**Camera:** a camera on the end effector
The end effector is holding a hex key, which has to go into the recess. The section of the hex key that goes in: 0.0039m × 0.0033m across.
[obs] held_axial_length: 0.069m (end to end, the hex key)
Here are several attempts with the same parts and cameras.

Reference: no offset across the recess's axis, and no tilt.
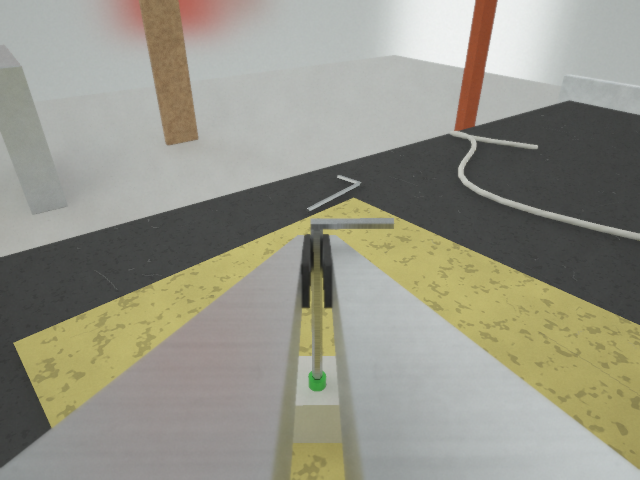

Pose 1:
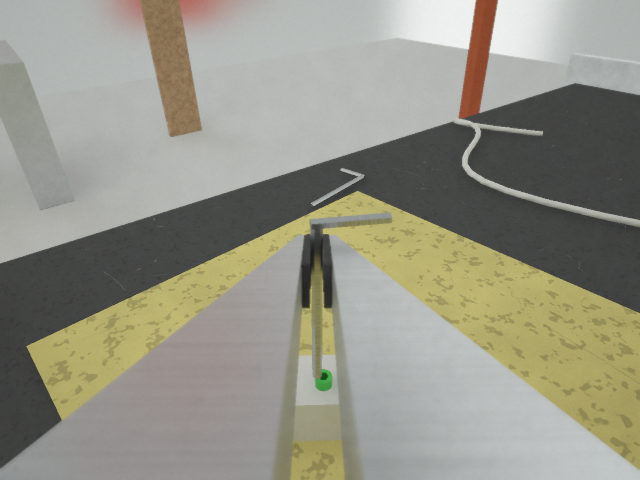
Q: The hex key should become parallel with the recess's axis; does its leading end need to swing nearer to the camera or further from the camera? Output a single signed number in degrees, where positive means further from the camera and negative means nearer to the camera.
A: 2

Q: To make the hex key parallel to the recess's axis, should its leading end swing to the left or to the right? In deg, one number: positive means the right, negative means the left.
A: 2

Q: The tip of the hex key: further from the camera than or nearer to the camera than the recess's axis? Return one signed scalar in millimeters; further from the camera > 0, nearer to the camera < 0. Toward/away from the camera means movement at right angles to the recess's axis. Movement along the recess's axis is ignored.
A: -1.9

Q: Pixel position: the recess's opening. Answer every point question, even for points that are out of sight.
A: [323, 376]

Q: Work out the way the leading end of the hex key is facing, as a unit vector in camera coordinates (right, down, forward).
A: [0.00, 0.85, 0.52]

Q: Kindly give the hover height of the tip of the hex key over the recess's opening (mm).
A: 2.5 mm
